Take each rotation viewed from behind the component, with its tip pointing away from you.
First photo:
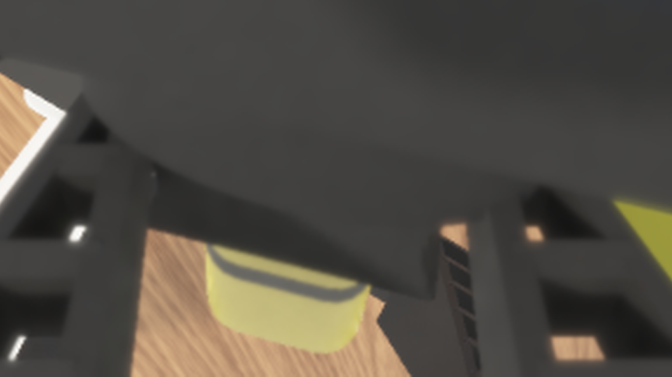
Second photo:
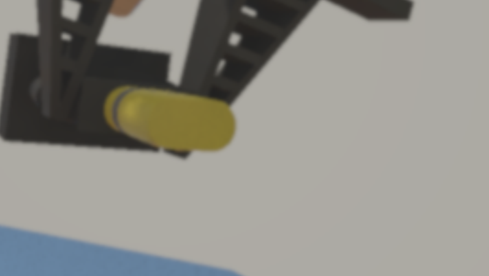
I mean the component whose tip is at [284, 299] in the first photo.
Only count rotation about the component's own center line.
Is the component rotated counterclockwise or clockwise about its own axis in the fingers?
clockwise
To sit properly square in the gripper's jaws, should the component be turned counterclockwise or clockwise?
counterclockwise
